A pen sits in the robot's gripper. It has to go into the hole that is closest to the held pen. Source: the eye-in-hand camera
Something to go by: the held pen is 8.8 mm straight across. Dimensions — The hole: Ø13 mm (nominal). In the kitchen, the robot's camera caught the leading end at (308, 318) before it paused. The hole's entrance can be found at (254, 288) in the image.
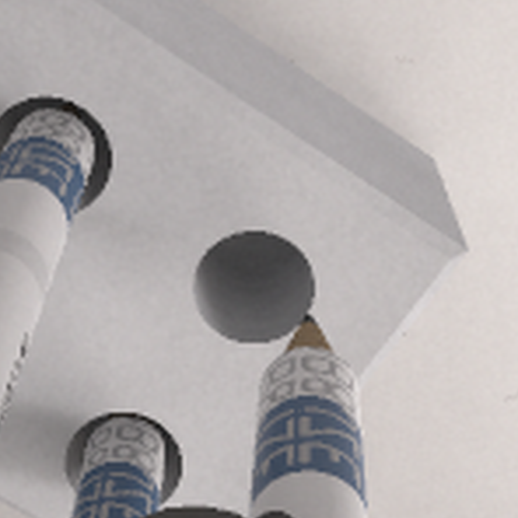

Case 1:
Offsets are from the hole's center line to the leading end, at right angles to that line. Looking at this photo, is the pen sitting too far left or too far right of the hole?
It's sitting too far right.
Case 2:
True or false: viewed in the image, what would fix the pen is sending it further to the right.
False
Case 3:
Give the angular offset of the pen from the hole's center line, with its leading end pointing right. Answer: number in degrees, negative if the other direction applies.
2
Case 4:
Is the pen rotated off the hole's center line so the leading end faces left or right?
Right
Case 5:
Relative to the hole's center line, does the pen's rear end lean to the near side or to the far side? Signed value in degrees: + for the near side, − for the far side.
2
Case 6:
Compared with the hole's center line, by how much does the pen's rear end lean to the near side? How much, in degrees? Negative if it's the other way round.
2
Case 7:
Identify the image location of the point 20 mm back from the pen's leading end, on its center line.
(308, 402)
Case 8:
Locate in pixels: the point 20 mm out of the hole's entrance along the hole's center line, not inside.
(253, 369)
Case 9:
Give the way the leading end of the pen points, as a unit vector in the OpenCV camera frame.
[0.00, -0.30, 0.95]
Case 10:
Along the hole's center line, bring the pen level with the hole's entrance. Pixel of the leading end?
(305, 282)
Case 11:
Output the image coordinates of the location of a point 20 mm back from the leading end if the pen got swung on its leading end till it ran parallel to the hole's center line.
(316, 409)
